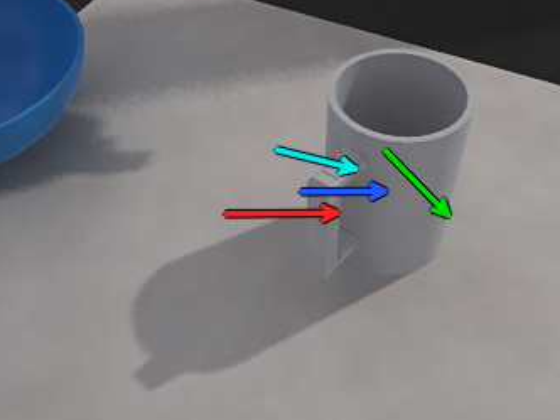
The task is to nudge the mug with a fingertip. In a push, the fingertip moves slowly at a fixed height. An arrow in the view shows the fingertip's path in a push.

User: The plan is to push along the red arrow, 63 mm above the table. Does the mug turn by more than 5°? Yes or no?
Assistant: Yes

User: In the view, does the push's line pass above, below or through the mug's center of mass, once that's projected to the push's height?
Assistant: Below it

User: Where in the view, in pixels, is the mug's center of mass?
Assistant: [383, 181]

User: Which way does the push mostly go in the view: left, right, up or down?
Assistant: right
